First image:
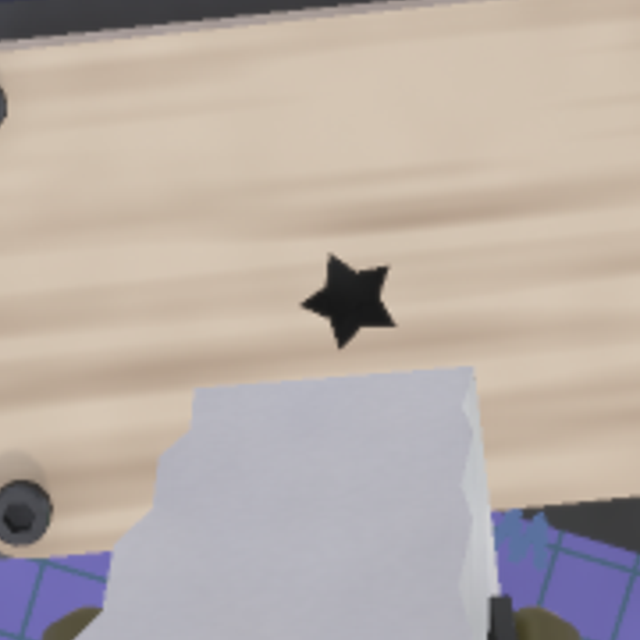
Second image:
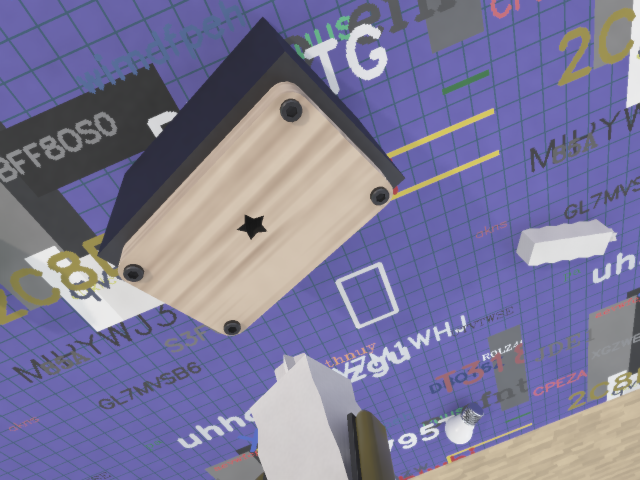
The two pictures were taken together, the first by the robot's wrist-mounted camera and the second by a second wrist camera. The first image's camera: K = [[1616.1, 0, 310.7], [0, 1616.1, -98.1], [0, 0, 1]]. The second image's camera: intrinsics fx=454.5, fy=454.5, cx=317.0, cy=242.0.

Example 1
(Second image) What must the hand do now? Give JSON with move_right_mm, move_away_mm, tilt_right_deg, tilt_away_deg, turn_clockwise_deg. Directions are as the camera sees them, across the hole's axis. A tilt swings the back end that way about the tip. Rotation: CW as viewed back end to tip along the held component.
{"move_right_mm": -4.3, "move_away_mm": -4.8, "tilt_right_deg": -5, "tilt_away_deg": 4, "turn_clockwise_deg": 1}
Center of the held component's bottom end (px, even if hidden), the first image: (356, 438)
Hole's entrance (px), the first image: (350, 300)
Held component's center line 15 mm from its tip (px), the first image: (339, 527)
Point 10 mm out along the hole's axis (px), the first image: (353, 327)
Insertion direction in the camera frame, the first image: [0.00, -0.03, 1.00]
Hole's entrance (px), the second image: (252, 226)
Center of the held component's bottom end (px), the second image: (291, 364)
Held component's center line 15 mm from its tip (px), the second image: (307, 412)
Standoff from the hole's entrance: 58.7 mm
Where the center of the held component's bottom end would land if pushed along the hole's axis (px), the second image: (266, 235)
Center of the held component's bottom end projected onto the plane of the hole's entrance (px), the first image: (341, 241)
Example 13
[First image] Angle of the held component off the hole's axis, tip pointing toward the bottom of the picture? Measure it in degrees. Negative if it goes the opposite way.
-1
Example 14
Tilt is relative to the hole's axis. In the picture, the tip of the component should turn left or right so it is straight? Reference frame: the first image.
left
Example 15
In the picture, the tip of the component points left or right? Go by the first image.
right
